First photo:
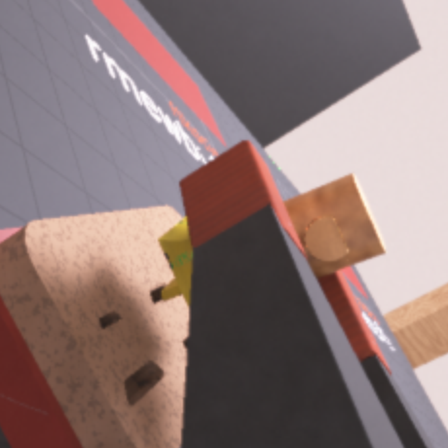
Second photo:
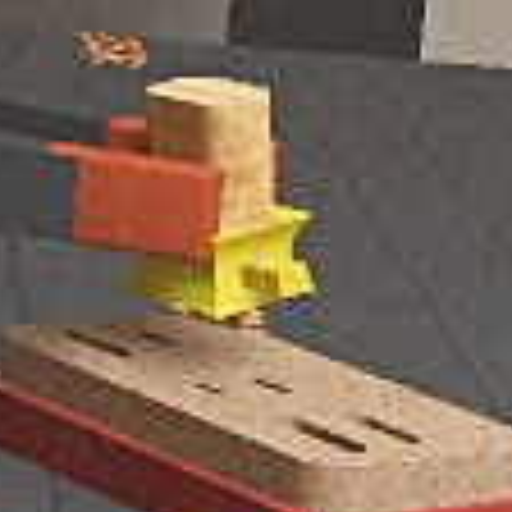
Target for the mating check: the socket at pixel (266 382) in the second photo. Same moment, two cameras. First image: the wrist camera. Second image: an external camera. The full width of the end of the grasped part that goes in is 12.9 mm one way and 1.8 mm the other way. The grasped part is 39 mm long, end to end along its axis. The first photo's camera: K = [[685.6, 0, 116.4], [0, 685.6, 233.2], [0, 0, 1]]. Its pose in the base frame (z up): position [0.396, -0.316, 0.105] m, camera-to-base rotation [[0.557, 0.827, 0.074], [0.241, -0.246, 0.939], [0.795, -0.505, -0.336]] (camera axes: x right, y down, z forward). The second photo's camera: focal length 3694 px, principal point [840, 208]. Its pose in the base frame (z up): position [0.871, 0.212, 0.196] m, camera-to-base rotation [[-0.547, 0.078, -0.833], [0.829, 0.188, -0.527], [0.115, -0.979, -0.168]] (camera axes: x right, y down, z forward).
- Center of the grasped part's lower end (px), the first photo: [169, 288]
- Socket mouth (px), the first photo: [161, 292]
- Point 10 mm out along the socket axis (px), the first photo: [199, 270]
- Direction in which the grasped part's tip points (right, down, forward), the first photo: [-0.86, 0.37, 0.35]
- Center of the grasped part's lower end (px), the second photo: [218, 323]
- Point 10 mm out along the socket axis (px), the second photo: [271, 322]
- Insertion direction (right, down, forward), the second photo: [-0.12, 0.98, 0.17]
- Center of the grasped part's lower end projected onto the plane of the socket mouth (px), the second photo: [214, 362]
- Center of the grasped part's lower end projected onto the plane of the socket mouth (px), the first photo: [141, 304]
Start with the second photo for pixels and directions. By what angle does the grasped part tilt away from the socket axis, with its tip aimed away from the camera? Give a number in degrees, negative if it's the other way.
4.9
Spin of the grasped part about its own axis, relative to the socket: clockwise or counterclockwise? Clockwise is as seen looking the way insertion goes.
Counterclockwise
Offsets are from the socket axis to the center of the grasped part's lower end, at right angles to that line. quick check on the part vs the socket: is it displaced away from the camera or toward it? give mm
away from the camera, 11 mm
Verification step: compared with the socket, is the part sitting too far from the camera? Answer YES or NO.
YES
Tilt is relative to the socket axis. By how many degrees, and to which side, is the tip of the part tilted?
6.9° to the right
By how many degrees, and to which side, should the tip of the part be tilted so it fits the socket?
6.9° to the left
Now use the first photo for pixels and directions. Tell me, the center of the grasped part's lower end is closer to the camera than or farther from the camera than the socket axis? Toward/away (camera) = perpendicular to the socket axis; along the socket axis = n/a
Closer
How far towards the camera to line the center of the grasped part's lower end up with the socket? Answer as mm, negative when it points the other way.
-14
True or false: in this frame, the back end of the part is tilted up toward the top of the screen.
False
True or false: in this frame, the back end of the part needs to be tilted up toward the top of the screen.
True
